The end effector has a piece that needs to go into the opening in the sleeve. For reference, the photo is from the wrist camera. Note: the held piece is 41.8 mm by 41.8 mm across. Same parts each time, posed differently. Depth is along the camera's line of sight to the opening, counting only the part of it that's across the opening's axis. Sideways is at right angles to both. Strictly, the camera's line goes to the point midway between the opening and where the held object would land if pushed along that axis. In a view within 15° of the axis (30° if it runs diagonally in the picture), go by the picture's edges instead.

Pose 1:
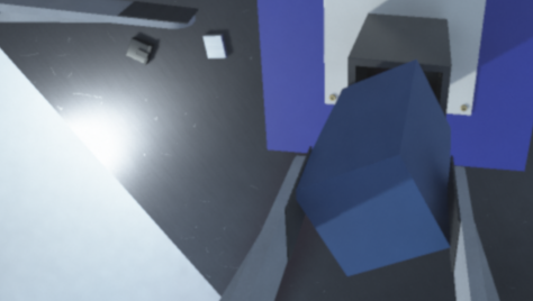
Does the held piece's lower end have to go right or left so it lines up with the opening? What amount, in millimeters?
0 mm
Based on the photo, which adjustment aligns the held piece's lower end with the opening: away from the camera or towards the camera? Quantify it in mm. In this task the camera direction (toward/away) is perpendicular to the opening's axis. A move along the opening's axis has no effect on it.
0 mm
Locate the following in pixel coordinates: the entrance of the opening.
(396, 107)

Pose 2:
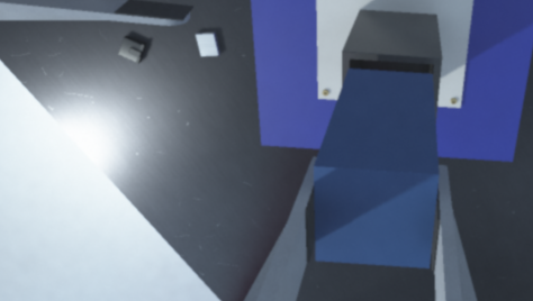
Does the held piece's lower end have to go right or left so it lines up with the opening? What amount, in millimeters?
0 mm
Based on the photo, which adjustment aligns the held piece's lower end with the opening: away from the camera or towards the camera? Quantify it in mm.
0 mm
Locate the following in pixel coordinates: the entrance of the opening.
(389, 99)

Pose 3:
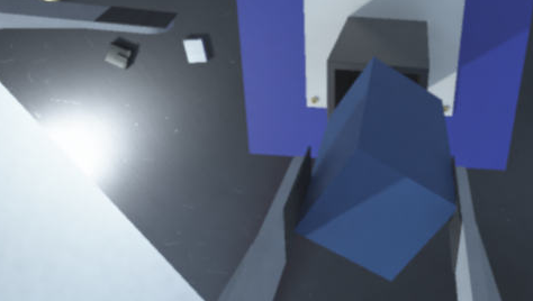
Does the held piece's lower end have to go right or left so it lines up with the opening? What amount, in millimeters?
Left, 4 mm
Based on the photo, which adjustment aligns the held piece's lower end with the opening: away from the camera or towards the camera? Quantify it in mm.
Away, 3 mm
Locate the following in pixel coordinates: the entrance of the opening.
(376, 109)

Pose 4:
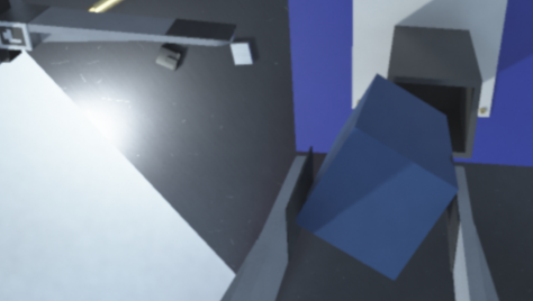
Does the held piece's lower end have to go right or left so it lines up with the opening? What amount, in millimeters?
Right, 22 mm
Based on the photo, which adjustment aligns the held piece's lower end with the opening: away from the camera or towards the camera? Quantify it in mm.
Away, 6 mm
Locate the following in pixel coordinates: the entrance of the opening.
(431, 118)

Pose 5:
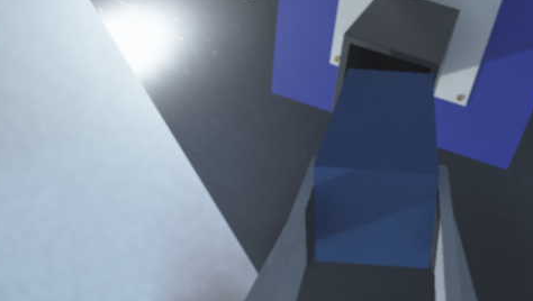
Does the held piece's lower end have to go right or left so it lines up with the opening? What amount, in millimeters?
Left, 7 mm
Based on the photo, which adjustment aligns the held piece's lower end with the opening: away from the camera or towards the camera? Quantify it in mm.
Towards, 1 mm
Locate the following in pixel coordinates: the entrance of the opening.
(382, 90)
